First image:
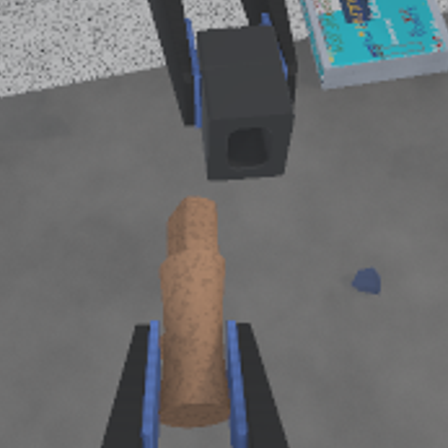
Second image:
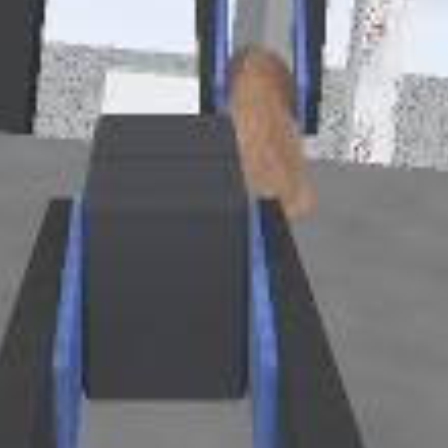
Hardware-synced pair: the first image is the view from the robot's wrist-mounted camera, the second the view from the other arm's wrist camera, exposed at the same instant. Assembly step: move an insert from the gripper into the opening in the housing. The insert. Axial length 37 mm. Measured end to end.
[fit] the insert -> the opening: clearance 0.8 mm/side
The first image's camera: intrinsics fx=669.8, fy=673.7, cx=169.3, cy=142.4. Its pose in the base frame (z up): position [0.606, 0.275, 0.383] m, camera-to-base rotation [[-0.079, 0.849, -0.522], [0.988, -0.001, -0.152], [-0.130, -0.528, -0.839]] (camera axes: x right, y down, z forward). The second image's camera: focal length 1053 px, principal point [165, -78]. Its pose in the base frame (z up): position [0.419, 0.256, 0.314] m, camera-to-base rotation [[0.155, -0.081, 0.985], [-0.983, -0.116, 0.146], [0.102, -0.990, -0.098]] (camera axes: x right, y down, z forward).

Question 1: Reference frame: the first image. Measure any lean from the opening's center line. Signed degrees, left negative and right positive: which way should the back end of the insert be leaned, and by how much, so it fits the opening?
+4.6°
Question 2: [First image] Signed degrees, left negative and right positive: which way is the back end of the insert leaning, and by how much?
-4.6°
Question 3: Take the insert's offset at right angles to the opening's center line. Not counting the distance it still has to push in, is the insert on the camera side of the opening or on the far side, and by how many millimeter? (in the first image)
On the far side, 1 mm.
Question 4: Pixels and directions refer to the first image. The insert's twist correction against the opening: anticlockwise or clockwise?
The twist correction is anticlockwise.
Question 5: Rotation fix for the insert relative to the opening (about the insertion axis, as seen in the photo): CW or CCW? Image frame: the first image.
CCW
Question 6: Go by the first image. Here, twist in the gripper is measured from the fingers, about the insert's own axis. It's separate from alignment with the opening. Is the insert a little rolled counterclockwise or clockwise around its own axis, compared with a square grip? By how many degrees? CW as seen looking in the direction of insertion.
22.7 degrees clockwise
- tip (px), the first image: [191, 212]
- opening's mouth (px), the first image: [248, 149]
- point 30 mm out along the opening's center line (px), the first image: [274, 293]
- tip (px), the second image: [261, 178]
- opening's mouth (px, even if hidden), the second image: [165, 199]
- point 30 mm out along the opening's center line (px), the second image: [165, 112]
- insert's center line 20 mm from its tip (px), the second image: [260, 123]
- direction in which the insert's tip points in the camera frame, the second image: [-0.08, 0.17, -0.98]
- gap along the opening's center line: 12 mm
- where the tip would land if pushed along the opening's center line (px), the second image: [270, 217]
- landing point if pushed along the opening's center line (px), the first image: [185, 161]
